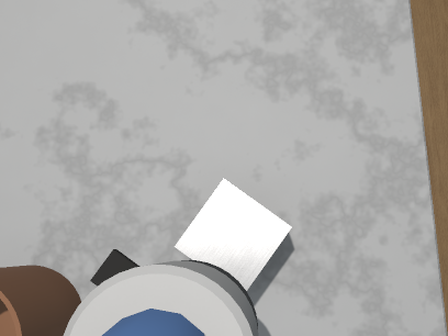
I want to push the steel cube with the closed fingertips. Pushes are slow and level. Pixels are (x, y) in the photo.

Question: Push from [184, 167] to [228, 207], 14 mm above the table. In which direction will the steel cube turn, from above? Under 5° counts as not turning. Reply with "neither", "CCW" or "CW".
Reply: CW
